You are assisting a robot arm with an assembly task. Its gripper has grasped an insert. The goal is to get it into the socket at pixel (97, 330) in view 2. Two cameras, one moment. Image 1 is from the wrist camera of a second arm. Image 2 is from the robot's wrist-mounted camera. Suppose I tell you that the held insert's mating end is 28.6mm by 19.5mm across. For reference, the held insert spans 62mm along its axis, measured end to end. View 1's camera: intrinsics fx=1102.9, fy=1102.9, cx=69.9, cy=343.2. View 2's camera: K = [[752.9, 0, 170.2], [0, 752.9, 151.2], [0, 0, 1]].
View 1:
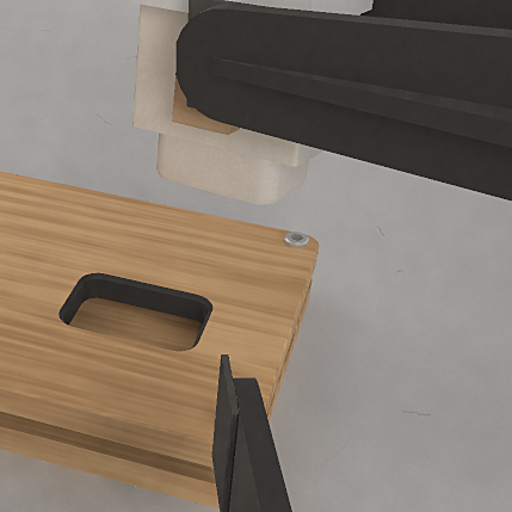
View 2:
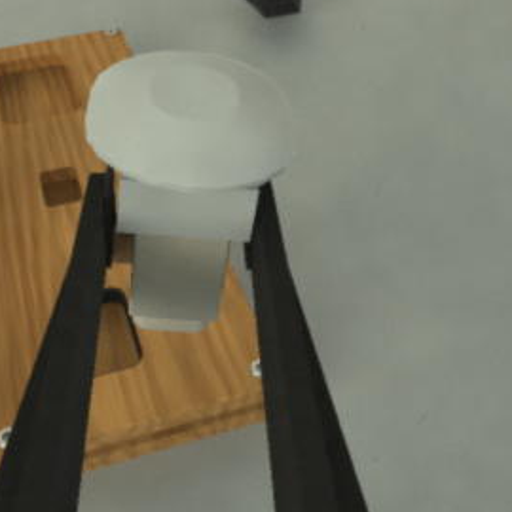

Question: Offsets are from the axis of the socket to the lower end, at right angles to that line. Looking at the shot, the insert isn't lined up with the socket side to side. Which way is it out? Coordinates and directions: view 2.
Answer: Right
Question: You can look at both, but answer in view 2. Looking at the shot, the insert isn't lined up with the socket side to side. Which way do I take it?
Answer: Left
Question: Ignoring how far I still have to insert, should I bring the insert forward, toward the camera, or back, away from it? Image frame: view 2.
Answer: I should bring it back.
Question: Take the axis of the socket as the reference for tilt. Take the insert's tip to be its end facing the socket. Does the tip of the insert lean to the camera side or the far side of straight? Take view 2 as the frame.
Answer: It leans to the camera side, by 4°.
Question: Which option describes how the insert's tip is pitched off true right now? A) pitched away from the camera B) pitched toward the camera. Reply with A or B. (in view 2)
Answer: B
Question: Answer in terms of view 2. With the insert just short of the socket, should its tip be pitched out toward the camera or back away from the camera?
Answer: Back away from the camera
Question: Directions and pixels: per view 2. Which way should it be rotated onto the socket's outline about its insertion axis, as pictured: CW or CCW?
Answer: CCW
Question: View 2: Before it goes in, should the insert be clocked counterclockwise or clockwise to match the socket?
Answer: counterclockwise
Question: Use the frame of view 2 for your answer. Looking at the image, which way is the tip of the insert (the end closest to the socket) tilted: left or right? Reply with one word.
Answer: left
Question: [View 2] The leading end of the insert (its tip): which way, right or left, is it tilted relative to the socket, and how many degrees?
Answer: Left, 8°
